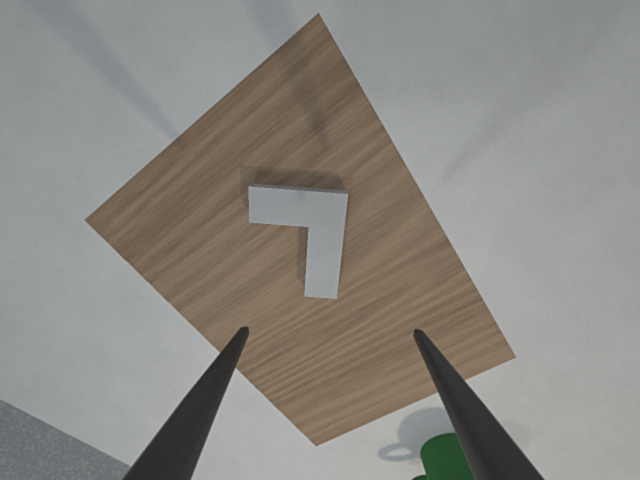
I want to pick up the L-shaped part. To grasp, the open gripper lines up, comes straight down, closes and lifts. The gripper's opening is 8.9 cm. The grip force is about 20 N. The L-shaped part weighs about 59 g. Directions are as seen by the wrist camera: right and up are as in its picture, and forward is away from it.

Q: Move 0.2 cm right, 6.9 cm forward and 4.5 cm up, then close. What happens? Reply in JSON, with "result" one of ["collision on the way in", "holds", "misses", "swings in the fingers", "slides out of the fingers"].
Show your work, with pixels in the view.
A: Open fingertips: [274, 245] and [384, 245]
Their height above the table: 2.1 cm
Way in: clear.
Between the pads: nothing. They close 0.5 cm short of it.
Answer: {"result": "misses"}
